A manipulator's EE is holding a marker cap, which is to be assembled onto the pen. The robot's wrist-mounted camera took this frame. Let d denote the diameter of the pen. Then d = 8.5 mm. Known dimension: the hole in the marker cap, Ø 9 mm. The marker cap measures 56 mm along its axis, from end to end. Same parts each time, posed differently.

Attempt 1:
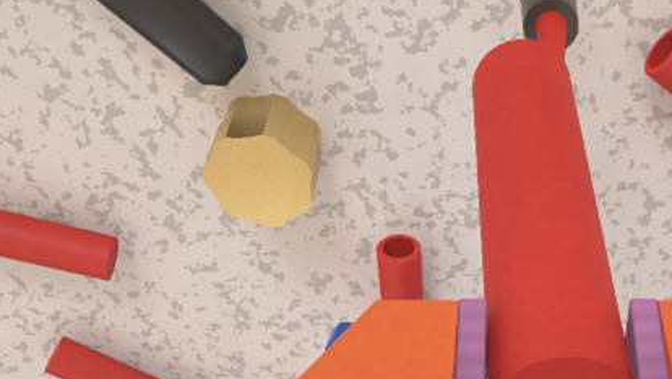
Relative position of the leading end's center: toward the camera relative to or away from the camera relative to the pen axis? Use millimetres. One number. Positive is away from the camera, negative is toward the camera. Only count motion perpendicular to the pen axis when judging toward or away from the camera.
1.1
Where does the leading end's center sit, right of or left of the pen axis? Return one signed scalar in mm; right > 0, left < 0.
-4.4
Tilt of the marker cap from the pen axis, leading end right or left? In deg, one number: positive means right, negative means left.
-2
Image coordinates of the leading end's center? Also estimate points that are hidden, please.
[521, 86]

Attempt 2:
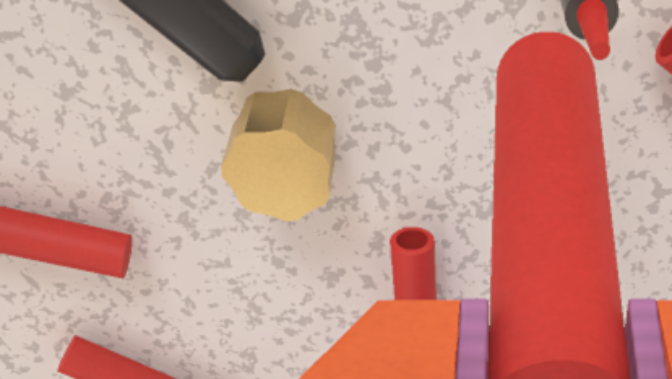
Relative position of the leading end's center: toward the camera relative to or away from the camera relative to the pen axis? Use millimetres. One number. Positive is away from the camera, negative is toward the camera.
-1.8
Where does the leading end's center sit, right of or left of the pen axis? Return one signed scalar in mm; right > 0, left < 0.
-7.5
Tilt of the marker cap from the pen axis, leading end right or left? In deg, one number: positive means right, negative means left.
3
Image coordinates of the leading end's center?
[545, 78]

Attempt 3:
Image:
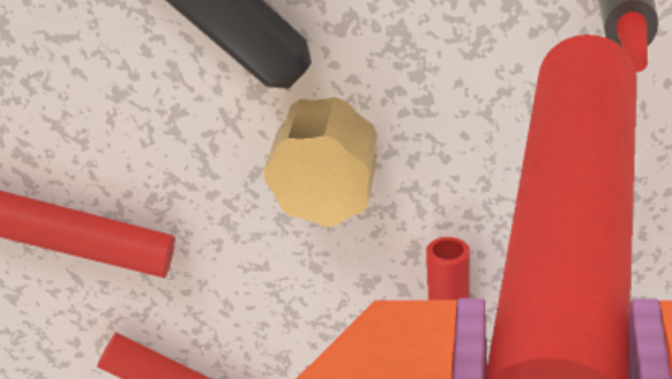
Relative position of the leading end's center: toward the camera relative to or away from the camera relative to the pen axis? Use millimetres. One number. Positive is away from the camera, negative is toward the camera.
-2.7
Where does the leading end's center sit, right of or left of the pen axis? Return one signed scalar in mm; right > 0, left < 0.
-6.8
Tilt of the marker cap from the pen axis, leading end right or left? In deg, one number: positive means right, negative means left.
6
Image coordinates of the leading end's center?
[587, 81]

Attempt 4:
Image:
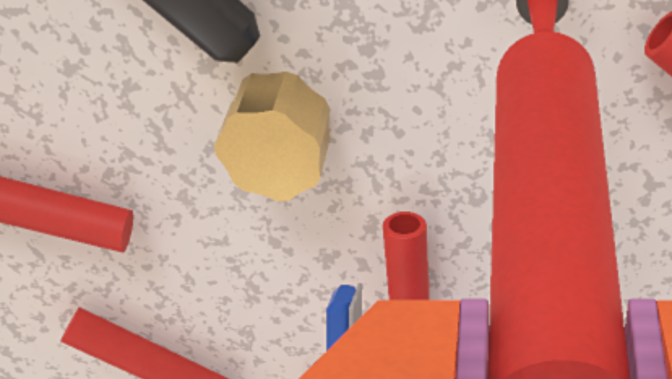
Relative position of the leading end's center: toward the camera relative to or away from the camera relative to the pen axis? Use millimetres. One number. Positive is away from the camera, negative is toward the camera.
0.0
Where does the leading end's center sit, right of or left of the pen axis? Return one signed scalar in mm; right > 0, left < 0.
0.0
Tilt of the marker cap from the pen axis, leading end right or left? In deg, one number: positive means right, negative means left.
0
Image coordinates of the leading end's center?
[545, 78]

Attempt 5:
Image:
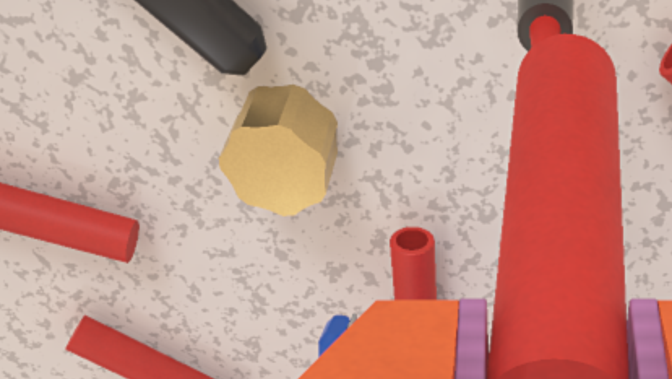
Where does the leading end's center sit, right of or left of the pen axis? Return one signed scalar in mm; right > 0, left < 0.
2.9
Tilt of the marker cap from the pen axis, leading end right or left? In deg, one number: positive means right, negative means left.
1
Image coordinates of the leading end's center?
[566, 80]

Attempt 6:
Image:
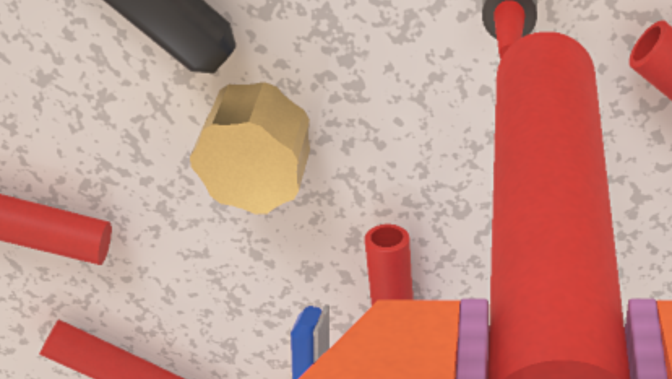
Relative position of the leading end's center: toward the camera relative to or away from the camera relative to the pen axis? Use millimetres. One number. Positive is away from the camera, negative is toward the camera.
1.0
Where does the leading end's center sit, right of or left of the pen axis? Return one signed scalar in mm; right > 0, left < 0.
4.7
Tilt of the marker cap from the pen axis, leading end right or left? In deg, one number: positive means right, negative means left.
0
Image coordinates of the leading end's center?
[545, 78]
